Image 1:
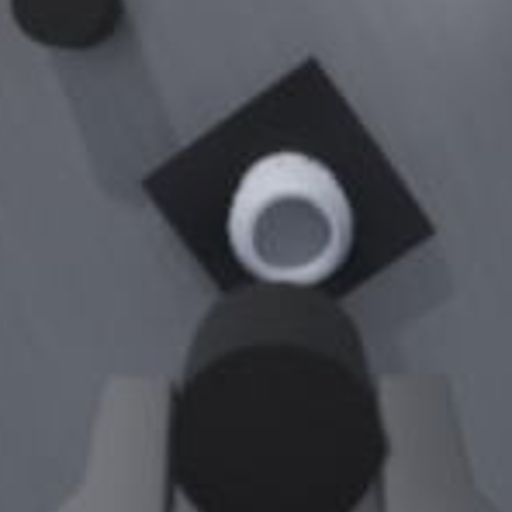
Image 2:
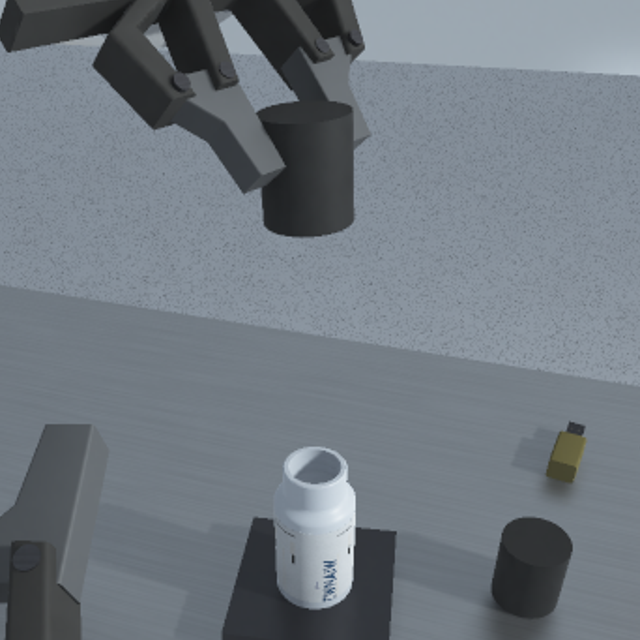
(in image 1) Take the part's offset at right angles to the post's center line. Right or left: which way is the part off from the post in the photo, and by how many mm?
Left, 3.4 mm

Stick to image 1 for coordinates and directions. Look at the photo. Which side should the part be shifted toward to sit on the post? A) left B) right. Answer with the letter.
B

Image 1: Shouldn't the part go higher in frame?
Yes

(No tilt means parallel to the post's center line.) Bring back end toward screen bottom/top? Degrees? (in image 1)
Toward screen top, 3°

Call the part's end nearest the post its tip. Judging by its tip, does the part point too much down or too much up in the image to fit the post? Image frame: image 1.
up
